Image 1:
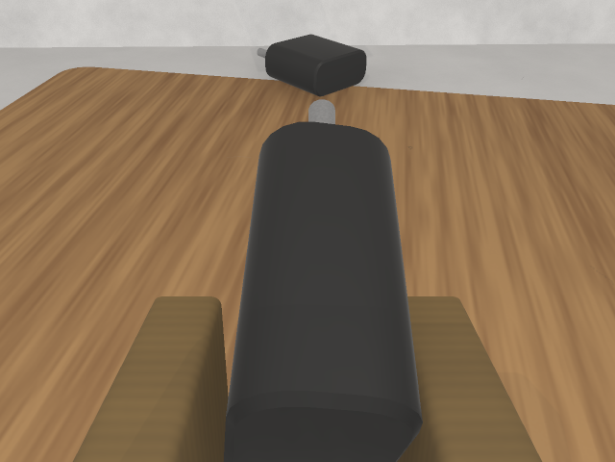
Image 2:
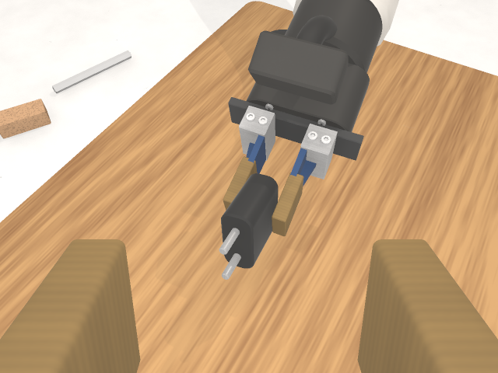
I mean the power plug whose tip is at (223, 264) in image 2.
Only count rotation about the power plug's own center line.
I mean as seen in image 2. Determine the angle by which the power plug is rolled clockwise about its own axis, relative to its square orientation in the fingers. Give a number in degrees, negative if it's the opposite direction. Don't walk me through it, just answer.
-8
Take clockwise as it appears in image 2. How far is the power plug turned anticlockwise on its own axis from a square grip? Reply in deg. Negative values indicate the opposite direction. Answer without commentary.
8
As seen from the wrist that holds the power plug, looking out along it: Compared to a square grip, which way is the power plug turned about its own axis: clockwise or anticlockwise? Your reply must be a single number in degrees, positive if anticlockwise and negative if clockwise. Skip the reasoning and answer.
-8
